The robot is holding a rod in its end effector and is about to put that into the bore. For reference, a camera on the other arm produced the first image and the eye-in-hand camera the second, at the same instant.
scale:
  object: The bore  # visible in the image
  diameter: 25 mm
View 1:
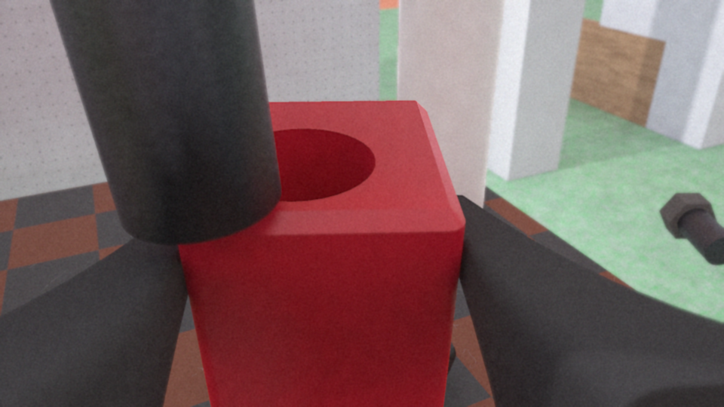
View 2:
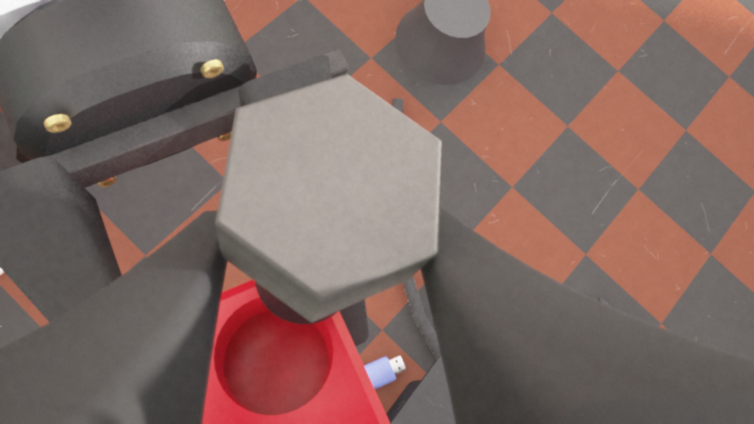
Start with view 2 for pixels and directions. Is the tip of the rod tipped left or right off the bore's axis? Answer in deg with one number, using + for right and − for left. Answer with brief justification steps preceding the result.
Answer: Tip at [305, 274]
50 mm back along its center line: [331, 191]
If it were straight, that would be at [309, 191]
The difference has a component of 22.0 px right
At about 6.99 px/mm, that's 22.0 / 6.99 = 3.1 mm
Its tail end leans asin(3.1 / 50) = 4° that way, so its tip points left
Answer: -4
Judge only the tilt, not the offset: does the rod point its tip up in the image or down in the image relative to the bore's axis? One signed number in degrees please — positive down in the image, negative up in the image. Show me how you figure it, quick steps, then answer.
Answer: Tip at [305, 274]
50 mm back along its center line: [331, 191]
If it were straight, that would be at [309, 191]
The difference has a component of 1.6 px up in the image
At about 6.47 px/mm, that's 1.6 / 6.47 = 0.2 mm
Its tail end leans asin(0.2 / 50) = 0° that way
Answer: 0
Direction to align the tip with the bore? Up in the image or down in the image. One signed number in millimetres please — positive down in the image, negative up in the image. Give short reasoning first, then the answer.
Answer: Tip at [305, 274], bore at [274, 353]
Gap along the axis ≈ 0.8 mm
Pushed straight in, it lands at [305, 275]
Its miss has a component of 78.6 px up in the image
Scale that way ≈ 4.61 px/mm
Offset = 78.6 / 4.61 = 17.0 mm
Answer: 17.0
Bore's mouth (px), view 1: [297, 161]
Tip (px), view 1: [202, 199]
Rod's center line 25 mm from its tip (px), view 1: [160, 16]
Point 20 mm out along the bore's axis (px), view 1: [290, 35]
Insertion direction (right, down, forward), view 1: [0.00, 0.85, 0.53]
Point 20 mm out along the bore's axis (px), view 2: [270, 340]
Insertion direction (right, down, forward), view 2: [-0.13, 0.33, 0.93]
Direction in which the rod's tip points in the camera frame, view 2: [-0.19, 0.34, 0.92]
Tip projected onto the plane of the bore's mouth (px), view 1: [203, 205]
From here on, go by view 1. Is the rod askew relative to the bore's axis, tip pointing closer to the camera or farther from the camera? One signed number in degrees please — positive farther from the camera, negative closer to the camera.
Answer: -2
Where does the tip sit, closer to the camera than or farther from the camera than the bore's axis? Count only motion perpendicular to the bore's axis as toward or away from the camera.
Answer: Closer
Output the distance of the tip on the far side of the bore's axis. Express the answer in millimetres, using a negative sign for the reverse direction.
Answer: -10.6
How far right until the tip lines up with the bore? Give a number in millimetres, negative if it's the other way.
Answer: 14.6
